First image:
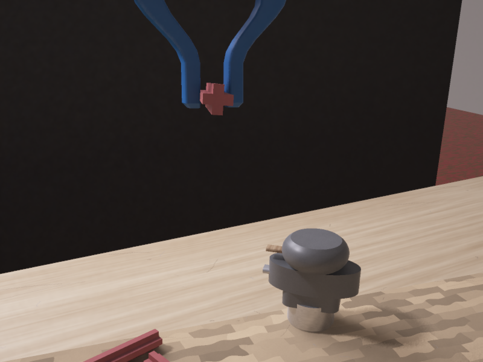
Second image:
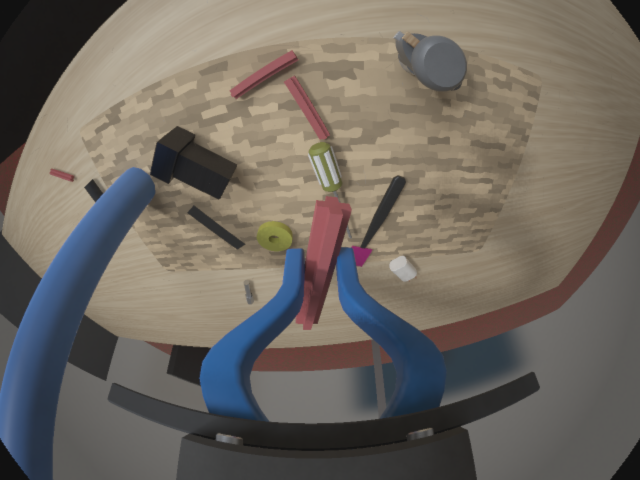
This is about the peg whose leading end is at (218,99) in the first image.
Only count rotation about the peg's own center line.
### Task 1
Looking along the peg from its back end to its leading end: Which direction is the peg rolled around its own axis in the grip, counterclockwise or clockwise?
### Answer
Counterclockwise
